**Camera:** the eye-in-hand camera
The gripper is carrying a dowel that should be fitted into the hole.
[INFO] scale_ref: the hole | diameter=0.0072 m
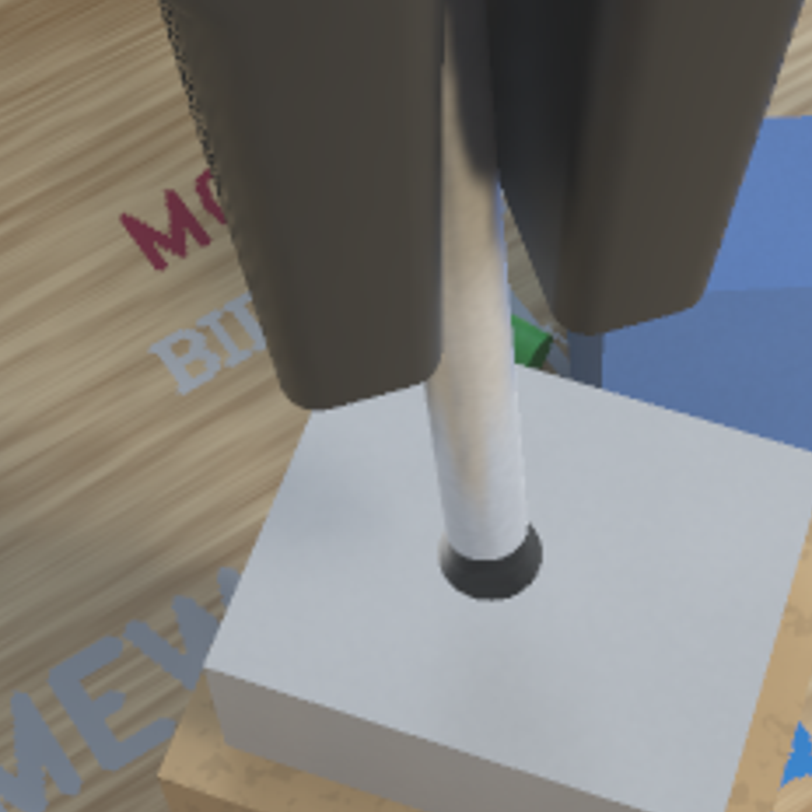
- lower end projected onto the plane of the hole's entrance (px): [483, 572]
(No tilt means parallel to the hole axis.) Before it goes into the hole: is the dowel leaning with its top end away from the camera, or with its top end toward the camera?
away
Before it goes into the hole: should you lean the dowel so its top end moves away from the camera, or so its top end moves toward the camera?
toward
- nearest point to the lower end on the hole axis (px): [492, 504]
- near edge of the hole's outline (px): [487, 601]
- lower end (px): [486, 525]
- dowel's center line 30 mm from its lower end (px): [451, 218]
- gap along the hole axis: 7.4 mm
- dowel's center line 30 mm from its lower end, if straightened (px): [498, 266]
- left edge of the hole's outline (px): [437, 550]
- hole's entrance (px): [490, 553]
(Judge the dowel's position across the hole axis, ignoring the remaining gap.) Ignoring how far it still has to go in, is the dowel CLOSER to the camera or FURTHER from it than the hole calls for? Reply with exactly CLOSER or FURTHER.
CLOSER
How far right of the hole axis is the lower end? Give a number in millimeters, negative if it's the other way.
-0.3
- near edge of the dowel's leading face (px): [484, 560]
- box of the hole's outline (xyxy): [437, 506, 542, 601]
